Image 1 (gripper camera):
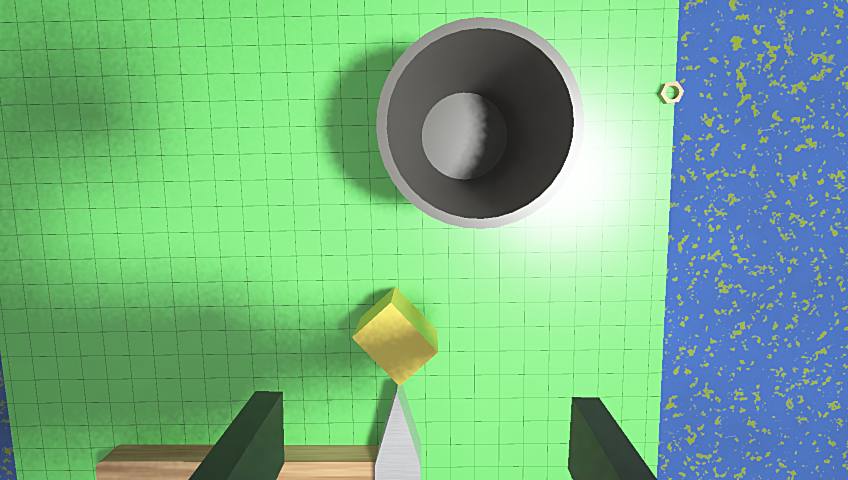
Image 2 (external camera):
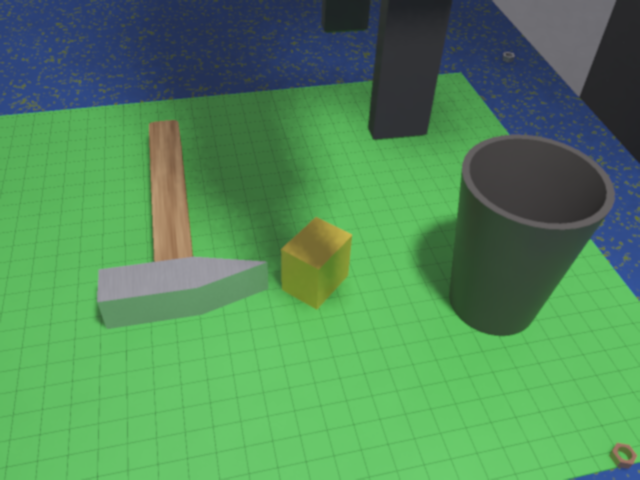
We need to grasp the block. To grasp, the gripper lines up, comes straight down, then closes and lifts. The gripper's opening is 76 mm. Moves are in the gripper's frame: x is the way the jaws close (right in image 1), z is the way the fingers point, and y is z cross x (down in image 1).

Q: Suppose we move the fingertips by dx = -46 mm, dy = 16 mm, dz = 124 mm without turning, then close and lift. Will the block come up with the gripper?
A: No
